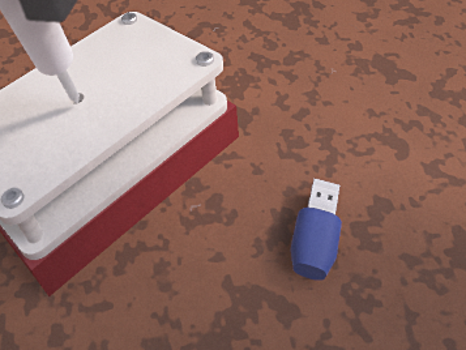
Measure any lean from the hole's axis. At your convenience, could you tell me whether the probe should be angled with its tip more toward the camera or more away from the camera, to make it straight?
Toward

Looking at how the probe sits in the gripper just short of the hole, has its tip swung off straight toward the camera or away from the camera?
Its tip has swung 22° away from the camera.

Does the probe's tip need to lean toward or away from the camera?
It needs to lean toward the camera.

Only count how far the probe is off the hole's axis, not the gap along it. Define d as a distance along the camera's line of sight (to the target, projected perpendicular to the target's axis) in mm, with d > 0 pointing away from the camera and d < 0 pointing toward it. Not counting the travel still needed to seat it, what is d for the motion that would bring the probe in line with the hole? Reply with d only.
4.4

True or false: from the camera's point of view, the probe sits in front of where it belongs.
True
